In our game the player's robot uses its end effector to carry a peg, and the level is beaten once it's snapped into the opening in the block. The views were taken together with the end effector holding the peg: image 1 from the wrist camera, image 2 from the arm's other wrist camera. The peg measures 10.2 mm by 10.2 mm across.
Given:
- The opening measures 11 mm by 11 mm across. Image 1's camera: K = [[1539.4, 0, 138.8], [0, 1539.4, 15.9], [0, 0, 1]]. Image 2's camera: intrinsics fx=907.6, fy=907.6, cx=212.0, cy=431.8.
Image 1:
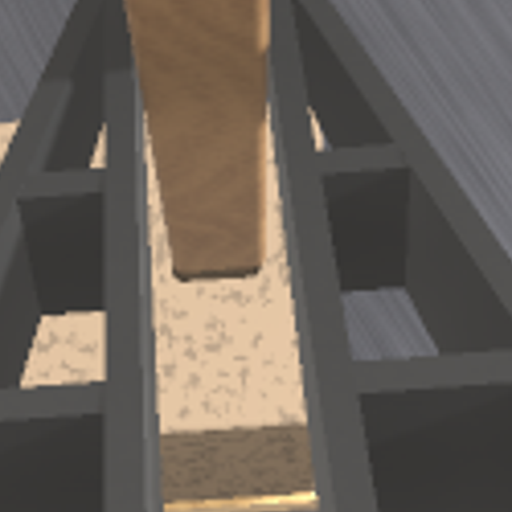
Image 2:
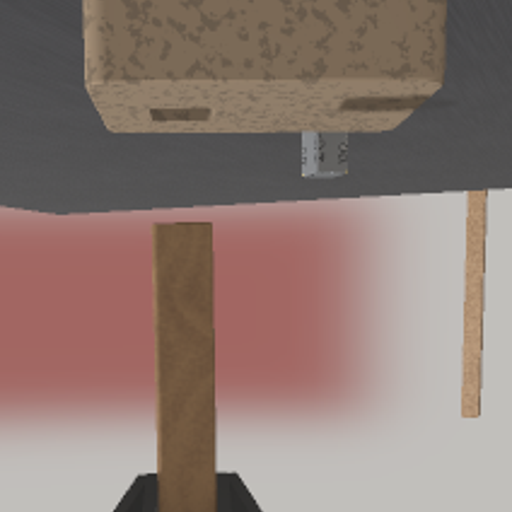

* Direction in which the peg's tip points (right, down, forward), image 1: [0.07, 0.43, 0.90]
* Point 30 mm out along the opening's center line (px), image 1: (207, 147)
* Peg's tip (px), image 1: (215, 225)
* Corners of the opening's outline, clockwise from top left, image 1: (166, 196), (254, 190), (262, 276), (172, 282)
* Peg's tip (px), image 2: (182, 225)
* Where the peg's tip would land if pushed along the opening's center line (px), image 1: (219, 275)

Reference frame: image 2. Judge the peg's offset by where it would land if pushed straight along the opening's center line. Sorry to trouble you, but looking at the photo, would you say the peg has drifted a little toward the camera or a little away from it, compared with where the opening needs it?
toward

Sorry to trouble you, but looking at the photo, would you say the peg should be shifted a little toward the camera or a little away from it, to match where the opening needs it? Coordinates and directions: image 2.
away

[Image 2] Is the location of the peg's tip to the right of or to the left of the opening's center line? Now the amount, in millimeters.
Left, 0.3 mm
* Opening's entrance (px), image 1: (213, 235)
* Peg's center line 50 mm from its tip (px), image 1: (199, 34)
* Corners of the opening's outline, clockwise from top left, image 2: (149, 108), (215, 107), (214, 120), (152, 121)
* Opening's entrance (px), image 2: (182, 114)
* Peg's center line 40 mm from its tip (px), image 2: (187, 457)
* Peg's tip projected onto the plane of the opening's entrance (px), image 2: (180, 108)
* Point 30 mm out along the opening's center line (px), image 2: (185, 290)
